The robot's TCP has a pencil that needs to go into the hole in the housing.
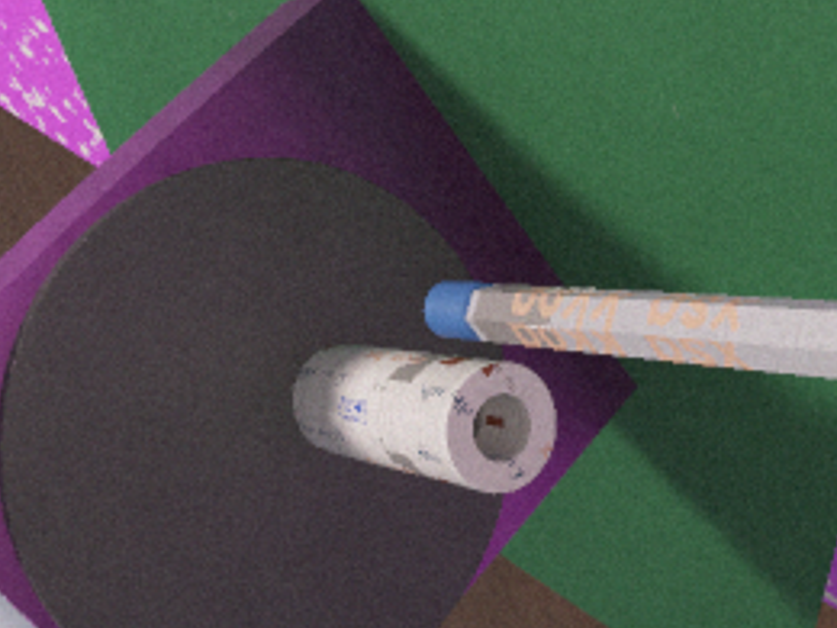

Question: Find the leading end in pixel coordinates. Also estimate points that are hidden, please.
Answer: (445, 309)
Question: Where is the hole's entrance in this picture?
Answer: (502, 428)
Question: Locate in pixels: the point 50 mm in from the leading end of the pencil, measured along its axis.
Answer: (631, 323)
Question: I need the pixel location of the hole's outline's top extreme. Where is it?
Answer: (506, 393)
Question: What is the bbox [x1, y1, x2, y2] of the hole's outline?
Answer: [473, 393, 531, 462]
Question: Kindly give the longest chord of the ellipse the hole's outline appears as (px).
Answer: 70 px
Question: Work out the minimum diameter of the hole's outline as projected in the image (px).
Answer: 57 px
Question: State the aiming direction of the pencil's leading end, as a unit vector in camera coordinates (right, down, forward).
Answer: [-0.63, -0.05, 0.77]
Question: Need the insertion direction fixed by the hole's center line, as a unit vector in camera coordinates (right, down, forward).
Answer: [-0.64, -0.04, 0.77]
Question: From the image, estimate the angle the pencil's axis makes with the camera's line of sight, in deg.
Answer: 31°
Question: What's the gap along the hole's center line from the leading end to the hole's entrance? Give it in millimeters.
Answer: 13.5 mm
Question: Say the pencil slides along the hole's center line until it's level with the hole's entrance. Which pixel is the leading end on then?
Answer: (405, 306)
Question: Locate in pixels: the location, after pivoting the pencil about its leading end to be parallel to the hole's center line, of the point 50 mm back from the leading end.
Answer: (633, 320)
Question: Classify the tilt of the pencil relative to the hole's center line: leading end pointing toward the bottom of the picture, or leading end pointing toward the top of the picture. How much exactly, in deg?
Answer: Up, 1°
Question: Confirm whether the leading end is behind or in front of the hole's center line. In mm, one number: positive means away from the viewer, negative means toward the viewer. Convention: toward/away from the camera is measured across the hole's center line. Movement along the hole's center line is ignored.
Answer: -23.5
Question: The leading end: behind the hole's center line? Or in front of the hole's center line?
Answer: In front
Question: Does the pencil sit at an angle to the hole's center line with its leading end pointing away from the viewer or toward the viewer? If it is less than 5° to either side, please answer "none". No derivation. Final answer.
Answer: none
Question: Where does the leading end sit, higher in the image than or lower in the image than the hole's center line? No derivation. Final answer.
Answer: Higher
